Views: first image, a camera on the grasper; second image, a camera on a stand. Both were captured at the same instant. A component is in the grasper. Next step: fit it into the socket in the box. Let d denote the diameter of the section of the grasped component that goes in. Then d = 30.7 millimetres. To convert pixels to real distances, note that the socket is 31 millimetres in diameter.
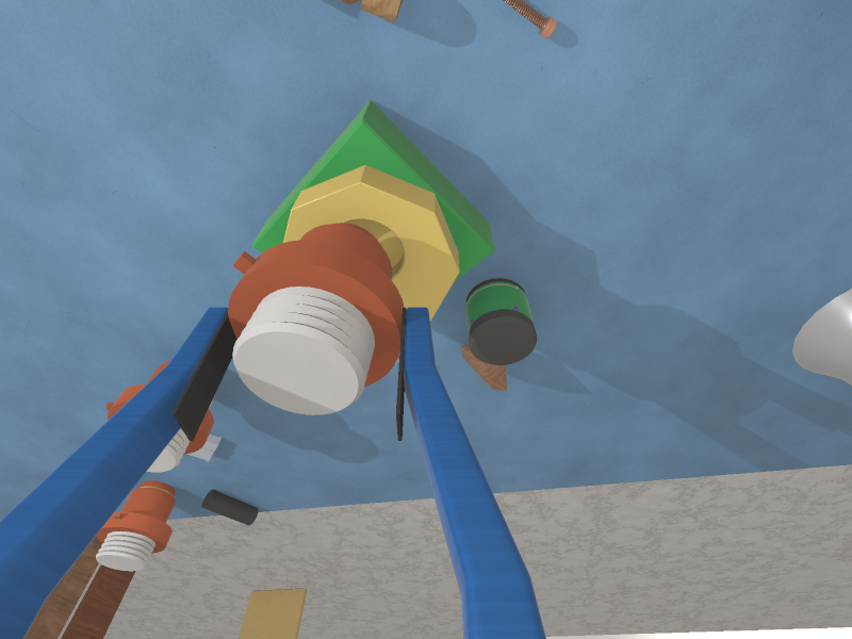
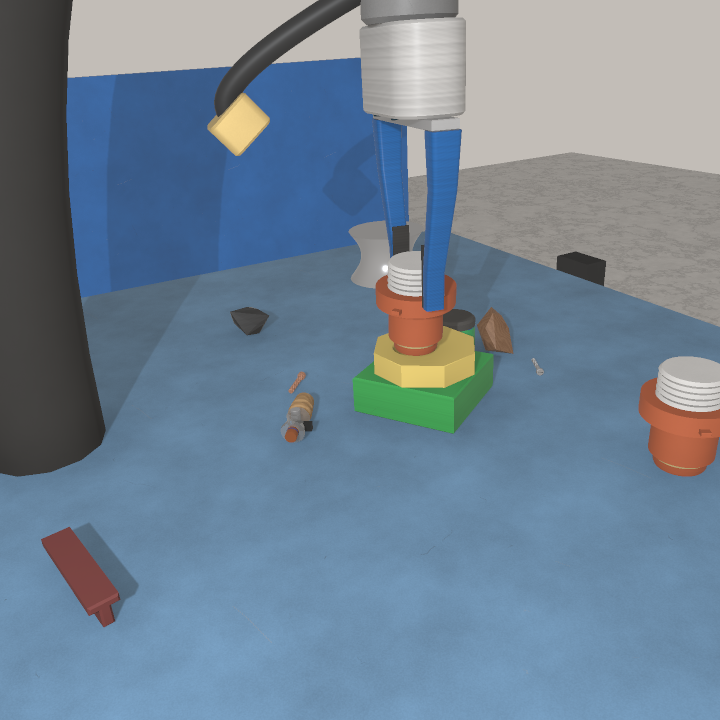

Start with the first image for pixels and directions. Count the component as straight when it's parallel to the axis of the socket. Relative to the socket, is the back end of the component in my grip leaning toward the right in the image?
No
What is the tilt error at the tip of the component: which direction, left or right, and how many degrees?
Right, 4°
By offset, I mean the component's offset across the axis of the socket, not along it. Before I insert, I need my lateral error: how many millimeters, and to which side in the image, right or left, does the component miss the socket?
6 mm, left
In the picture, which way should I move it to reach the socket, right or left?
right
